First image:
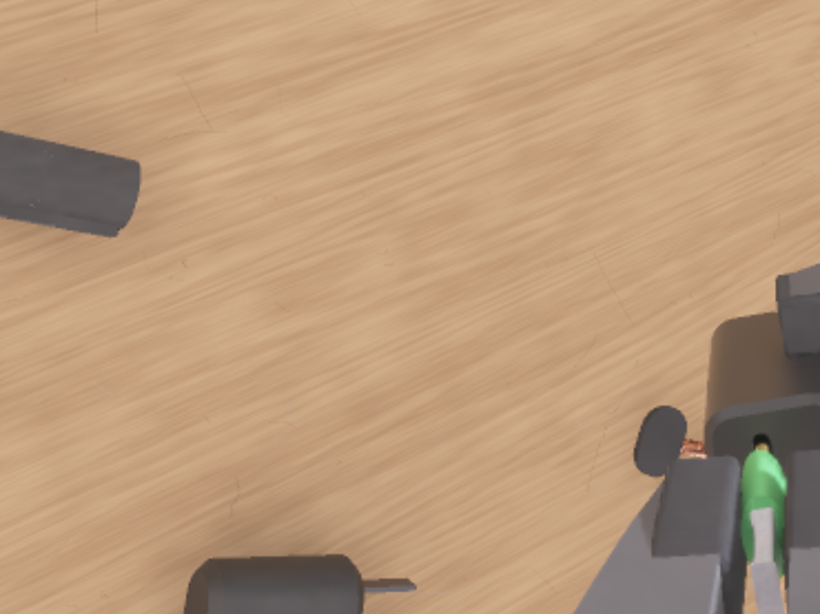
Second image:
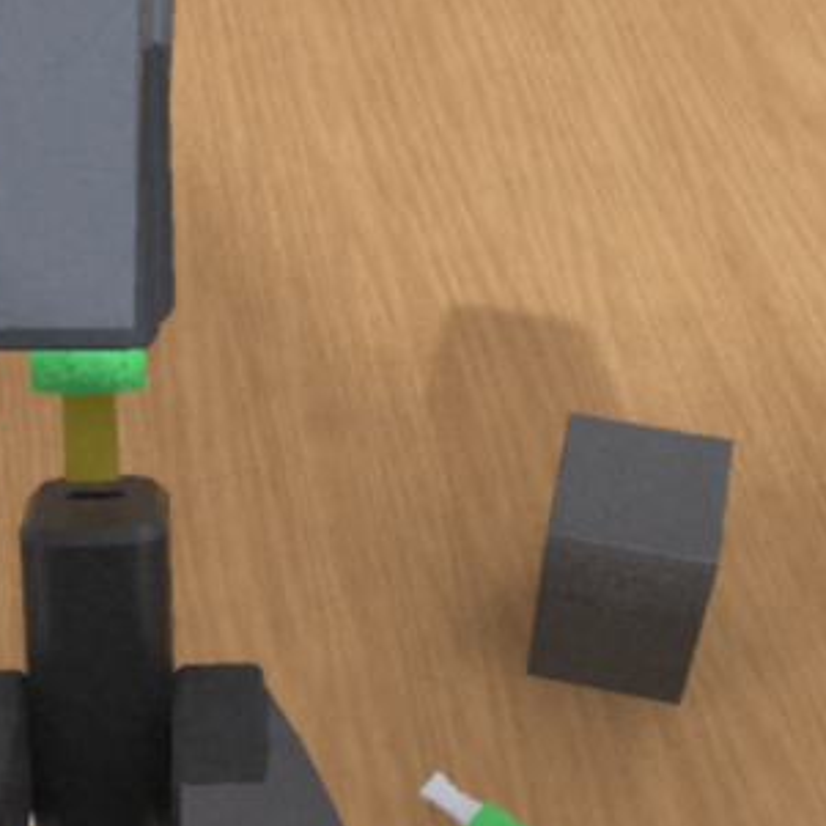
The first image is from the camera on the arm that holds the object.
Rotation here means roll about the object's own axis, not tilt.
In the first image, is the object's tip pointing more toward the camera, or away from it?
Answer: Away
